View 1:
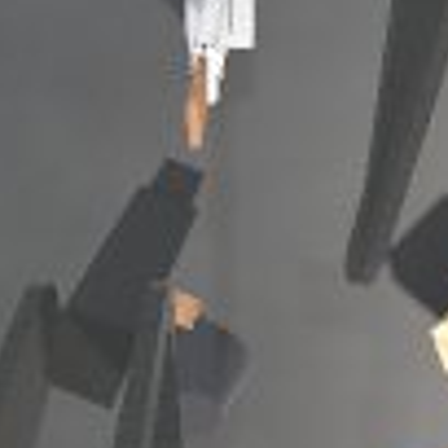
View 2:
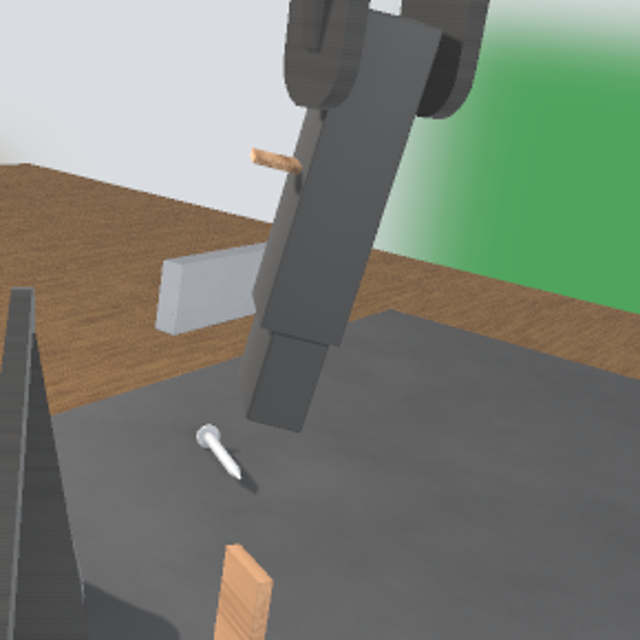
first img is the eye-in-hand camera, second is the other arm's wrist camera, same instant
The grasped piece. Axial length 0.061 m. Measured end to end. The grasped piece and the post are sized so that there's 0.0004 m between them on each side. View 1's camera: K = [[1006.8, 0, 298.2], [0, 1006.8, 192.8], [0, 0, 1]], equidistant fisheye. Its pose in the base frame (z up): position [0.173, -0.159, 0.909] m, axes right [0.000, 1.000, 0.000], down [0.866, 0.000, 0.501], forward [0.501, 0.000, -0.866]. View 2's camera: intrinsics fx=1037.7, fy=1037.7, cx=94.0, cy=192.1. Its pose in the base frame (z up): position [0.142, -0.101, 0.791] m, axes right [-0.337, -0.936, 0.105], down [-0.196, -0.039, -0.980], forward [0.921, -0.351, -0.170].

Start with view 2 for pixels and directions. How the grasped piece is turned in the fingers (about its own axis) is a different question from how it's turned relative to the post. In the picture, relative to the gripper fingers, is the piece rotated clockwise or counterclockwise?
It's rotated clockwise.

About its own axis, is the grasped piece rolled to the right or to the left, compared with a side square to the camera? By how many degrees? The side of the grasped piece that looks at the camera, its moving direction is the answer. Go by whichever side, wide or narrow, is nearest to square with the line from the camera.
Right, 12.9 degrees

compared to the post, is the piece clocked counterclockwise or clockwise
clockwise

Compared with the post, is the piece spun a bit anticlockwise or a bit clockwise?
clockwise

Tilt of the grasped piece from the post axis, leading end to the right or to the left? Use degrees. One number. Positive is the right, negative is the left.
-8.6

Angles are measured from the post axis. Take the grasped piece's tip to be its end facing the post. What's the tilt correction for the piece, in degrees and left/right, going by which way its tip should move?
8.6° right

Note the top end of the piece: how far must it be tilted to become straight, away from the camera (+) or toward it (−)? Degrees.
3.8°

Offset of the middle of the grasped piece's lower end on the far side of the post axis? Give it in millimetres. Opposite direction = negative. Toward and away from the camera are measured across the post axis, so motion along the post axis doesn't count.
5.5

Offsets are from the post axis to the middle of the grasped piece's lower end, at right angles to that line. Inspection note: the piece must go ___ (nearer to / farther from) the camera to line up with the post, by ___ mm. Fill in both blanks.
Nearer to, 5.5 mm

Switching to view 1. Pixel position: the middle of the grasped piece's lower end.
[172, 200]

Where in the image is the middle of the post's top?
[193, 125]

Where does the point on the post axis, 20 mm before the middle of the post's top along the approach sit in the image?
[184, 168]

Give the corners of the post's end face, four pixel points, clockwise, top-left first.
[186, 102], [197, 102], [200, 147], [189, 147]

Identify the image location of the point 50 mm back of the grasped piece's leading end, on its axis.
[107, 322]

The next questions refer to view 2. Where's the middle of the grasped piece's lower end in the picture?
[267, 401]

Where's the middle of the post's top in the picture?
[249, 562]

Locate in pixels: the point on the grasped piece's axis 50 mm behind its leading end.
[365, 91]

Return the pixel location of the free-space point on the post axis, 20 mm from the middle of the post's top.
[266, 440]

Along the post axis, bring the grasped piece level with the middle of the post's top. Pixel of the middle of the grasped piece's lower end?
[247, 545]

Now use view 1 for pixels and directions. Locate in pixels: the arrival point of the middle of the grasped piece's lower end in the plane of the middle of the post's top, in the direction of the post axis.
[183, 145]

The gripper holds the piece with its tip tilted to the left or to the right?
The tip is tilted to the right.

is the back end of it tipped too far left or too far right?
left
